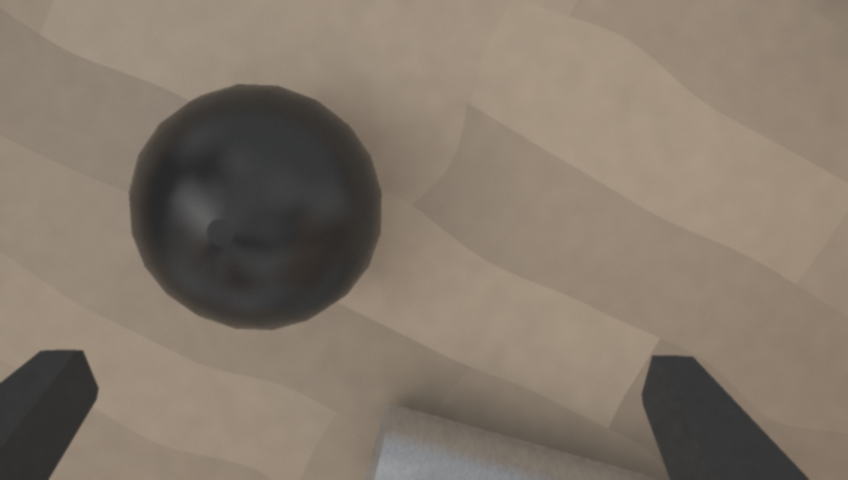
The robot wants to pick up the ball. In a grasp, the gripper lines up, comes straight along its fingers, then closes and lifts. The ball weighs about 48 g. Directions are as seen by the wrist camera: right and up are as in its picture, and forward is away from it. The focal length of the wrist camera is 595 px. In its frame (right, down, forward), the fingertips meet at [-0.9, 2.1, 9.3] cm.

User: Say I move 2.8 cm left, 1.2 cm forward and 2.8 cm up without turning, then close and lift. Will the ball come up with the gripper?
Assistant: No.

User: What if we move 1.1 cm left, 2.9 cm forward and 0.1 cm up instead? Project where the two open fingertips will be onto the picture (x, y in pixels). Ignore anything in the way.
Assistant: [117, 335] and [541, 338]

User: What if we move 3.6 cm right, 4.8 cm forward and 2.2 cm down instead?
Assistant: [355, 415] and [721, 419]
